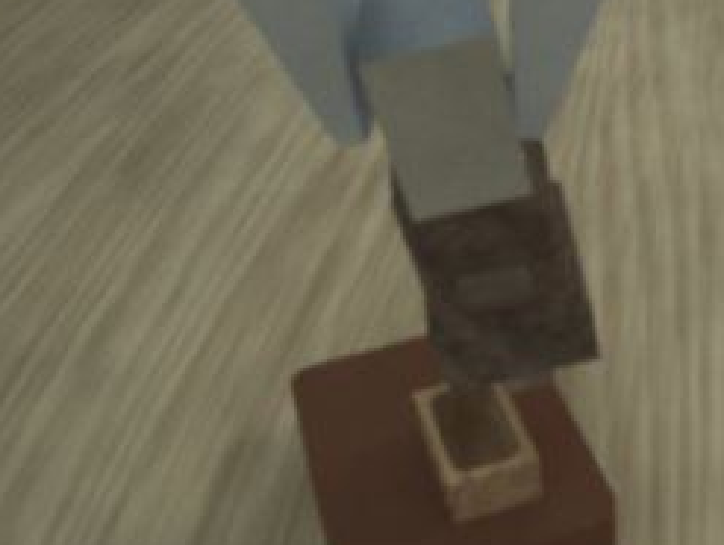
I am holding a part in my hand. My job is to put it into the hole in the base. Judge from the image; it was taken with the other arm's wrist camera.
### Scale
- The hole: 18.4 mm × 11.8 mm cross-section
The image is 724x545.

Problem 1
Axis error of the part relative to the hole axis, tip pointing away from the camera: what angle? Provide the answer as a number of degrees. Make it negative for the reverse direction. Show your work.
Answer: If it were straight, the part would be seen about 46° from end-on
It's seen about 37° from end-on
Its back end leans 46 - 37 = 9° nearer to the camera, so its tip points further from the camera
Answer: 9

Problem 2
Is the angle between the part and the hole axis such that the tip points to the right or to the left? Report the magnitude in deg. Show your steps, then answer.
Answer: Tip at (525, 347)
50 mm back along its center line: (453, 103)
If it were straight, that would be at (502, 58)
The difference has a component of 54.3 px to the left
At about 8.2 px/mm, that's 54.3 / 8.2 = 6.6 mm
Its back end leans asin(6.6 / 50) = 8° that way, so its tip points to the right
Answer: right, 8°

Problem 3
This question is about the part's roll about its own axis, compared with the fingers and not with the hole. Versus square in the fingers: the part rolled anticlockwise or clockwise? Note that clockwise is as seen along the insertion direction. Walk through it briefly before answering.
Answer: Across its tip, its midline runs from (497, 354) to (553, 341)
Square in the fingers, that would run from (497, 351) to (553, 344)
So it's rolled about 8° anticlockwise
Answer: anticlockwise

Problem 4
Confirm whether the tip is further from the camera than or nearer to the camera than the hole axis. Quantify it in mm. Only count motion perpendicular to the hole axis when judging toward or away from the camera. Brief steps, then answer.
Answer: Tip at (525, 347), hole at (473, 424)
Gap along the axis ≈ 13.7 mm
Pushed straight in, it lands at (531, 406)
Its miss has a component of 11.0 px further from the camera
Scale that way ≈ 4.41 px/mm
Offset = 11.0 / 4.41 = 2.5 mm
Answer: further, 2.5 mm

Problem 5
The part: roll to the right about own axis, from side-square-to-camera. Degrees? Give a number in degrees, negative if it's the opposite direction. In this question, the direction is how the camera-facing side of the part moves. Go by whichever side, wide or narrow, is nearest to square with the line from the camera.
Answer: -6

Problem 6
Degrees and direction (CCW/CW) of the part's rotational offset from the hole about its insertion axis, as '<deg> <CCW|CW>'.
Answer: 12 CW

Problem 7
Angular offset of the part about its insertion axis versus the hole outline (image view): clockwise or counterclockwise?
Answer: clockwise
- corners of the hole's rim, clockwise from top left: (425, 396), (490, 378), (524, 454), (454, 475)
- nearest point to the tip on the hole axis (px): (463, 366)
